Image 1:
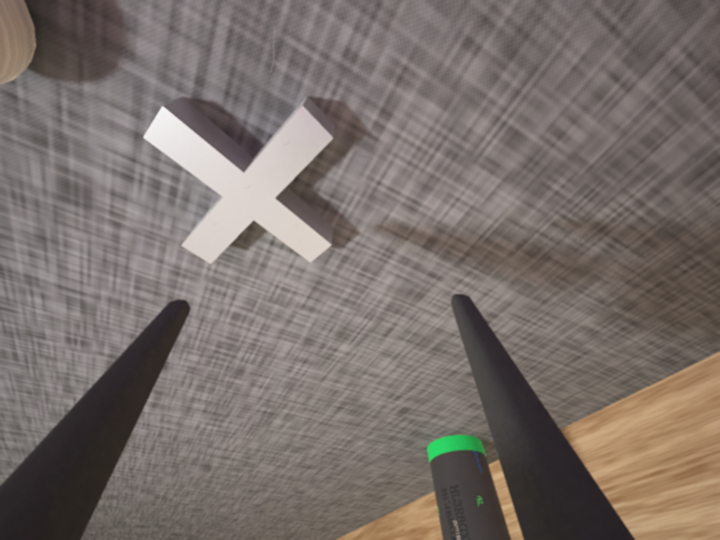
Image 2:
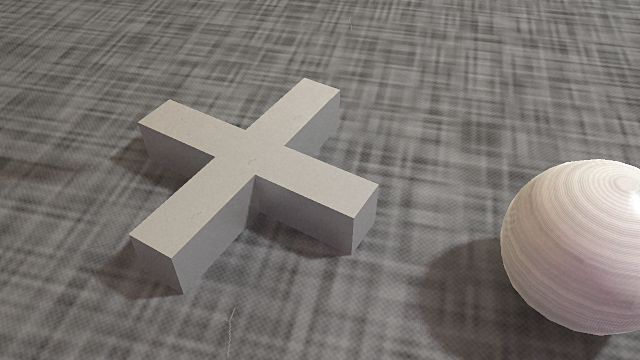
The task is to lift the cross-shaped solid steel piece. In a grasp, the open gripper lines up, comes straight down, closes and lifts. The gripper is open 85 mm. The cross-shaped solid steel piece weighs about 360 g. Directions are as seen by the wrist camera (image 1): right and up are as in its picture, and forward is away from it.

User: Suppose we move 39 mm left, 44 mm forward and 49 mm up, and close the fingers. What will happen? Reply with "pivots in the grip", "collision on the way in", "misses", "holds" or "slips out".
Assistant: holds

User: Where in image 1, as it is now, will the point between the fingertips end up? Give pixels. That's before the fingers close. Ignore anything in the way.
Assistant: (248, 186)

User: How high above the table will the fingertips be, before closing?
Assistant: 9 mm

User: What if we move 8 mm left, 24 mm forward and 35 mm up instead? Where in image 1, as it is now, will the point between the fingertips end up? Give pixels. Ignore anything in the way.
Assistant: (309, 208)

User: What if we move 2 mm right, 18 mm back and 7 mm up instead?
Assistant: (321, 282)

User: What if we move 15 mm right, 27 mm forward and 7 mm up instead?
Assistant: (366, 279)

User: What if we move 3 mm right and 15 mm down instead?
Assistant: (330, 348)
